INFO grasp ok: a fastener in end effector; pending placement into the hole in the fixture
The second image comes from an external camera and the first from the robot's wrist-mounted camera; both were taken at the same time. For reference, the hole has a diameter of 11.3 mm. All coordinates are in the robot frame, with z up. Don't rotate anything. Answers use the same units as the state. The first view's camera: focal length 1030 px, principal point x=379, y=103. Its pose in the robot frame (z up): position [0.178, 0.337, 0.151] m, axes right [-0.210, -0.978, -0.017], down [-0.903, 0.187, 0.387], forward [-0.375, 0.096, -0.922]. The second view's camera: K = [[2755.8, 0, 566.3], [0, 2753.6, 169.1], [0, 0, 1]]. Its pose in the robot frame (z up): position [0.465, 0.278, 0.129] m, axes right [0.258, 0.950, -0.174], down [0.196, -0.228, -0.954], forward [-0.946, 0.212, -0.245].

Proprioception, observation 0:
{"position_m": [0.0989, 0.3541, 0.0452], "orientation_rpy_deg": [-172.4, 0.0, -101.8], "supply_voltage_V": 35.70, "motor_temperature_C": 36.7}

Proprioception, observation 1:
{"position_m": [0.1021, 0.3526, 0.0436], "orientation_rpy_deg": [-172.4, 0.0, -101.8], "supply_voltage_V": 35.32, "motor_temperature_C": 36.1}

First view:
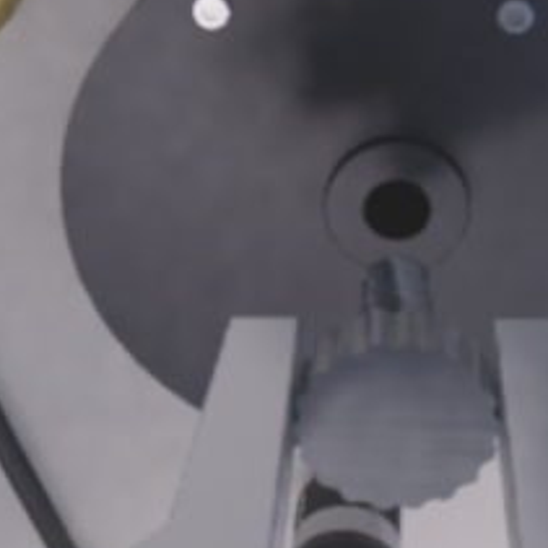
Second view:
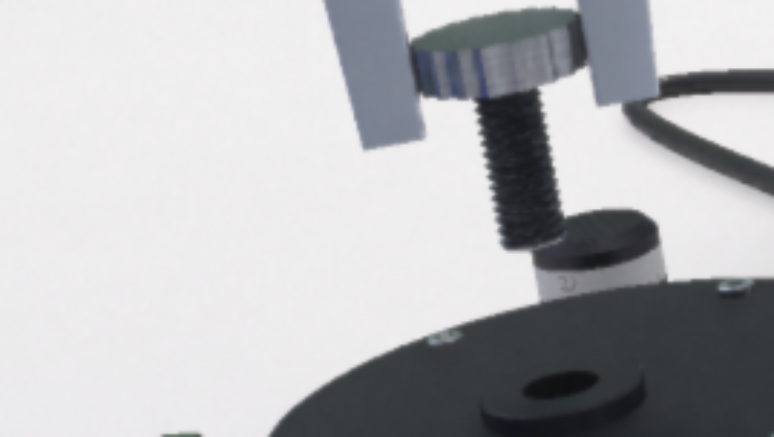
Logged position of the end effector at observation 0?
[0.0989, 0.3541, 0.0452]

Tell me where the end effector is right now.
[0.1021, 0.3526, 0.0436]

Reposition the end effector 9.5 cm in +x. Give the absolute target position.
[0.1971, 0.3526, 0.0436]
